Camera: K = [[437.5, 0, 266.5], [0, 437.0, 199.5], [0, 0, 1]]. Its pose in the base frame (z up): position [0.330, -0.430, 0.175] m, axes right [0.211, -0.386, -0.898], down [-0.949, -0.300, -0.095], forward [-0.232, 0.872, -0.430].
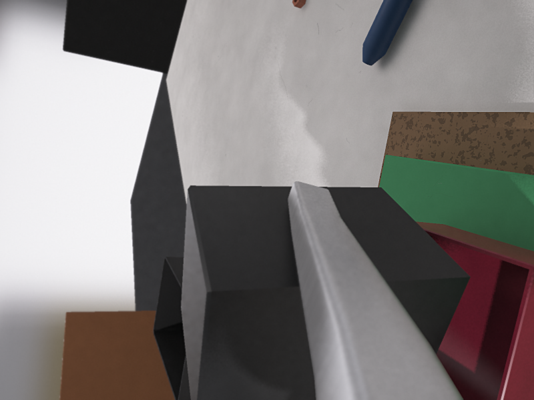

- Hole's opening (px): (435, 319)
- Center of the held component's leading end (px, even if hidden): (399, 288)
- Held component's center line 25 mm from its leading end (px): (334, 292)
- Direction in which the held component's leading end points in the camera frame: [0.96, 0.00, 0.27]
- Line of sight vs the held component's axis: 58°
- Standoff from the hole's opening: 9.2 mm
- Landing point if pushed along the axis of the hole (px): (418, 288)
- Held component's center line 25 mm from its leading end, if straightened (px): (341, 288)

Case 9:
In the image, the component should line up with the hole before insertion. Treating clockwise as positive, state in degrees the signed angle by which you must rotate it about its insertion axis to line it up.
-19°

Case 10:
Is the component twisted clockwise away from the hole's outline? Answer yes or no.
Yes

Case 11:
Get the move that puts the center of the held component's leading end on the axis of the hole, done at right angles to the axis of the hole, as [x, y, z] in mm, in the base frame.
[-6.2, -11.0, 0.0]

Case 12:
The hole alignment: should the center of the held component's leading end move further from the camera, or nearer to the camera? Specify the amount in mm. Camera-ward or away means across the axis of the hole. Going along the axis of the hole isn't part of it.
6.4 mm nearer

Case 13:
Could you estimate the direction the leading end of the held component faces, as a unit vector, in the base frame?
[0.14, -0.13, -0.98]

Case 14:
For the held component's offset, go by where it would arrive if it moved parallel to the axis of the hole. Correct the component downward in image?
Yes

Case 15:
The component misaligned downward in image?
No

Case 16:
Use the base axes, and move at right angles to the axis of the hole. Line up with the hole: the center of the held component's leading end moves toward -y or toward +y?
-y

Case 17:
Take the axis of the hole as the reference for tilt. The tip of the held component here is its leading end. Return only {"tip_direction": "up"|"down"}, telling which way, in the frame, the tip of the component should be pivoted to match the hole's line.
{"tip_direction": "down"}

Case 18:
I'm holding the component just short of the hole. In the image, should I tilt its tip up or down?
Down

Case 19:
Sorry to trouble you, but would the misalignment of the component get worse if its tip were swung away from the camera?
No

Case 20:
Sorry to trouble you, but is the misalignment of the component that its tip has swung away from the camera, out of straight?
No
